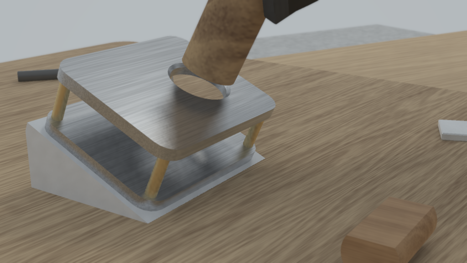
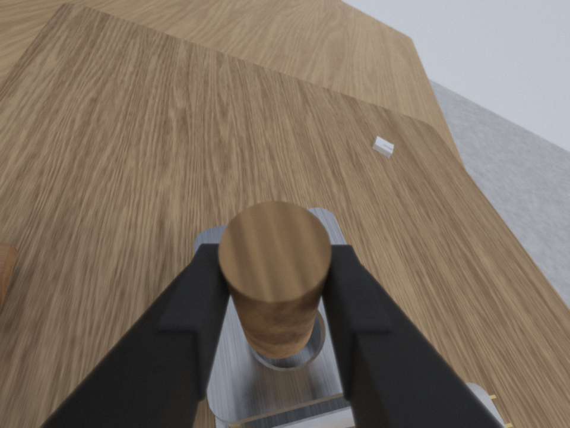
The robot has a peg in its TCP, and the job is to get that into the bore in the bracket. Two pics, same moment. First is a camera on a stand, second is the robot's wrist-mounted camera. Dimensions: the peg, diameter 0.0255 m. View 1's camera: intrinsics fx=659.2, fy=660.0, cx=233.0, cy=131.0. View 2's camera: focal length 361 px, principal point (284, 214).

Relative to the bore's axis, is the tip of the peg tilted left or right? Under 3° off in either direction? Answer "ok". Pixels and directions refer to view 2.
ok
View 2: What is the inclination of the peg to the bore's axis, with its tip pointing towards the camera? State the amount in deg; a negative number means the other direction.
-8
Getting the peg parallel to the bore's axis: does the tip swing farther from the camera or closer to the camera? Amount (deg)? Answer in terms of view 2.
8° closer
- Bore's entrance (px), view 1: (199, 80)
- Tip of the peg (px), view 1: (208, 70)
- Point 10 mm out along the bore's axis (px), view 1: (206, 61)
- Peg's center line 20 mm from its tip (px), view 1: (226, 30)
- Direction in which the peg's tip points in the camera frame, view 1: [-0.42, 0.82, 0.39]
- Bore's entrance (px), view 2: (286, 329)
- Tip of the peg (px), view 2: (277, 321)
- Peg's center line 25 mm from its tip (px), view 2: (276, 298)
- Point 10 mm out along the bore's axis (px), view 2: (285, 318)
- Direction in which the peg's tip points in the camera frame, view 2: [-0.01, 0.54, 0.84]
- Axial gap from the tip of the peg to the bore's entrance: 7.3 mm
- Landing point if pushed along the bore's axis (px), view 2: (278, 329)
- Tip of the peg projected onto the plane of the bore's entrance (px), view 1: (203, 84)
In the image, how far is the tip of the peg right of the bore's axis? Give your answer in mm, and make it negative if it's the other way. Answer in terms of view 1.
2.1
